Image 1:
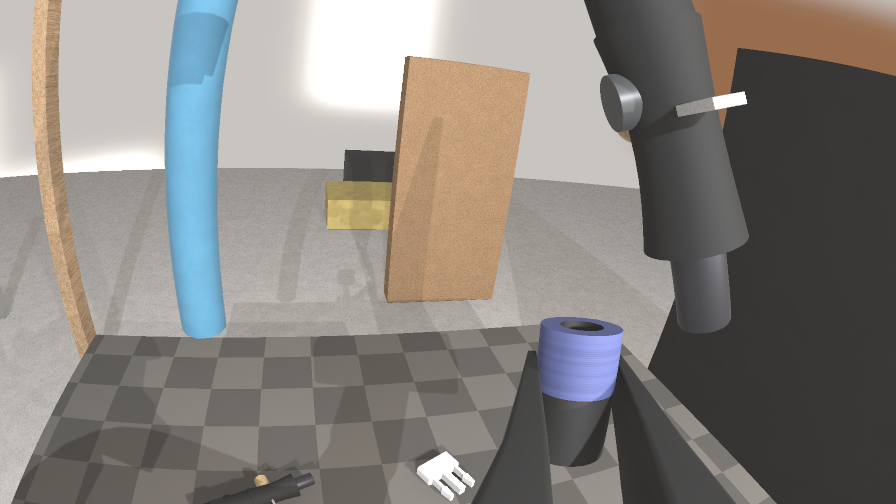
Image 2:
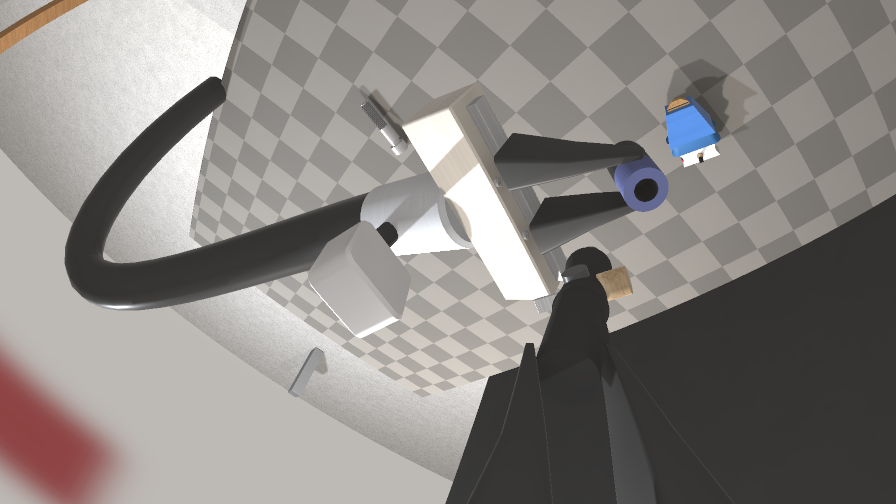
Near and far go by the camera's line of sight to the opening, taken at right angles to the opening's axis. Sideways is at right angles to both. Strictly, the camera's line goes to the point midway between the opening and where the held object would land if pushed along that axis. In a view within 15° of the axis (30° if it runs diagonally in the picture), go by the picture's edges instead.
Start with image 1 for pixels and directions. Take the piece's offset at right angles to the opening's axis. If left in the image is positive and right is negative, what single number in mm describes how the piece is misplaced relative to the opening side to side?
-27 mm
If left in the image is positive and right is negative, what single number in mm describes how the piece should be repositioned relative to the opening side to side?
+27 mm
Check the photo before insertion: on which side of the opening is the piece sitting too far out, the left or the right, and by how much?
The right, 27 mm
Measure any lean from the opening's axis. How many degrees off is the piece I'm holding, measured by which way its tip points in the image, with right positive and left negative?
14°
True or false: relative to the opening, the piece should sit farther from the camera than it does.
True
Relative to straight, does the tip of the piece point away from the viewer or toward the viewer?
away
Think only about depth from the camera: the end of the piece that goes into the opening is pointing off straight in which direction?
Away from the camera
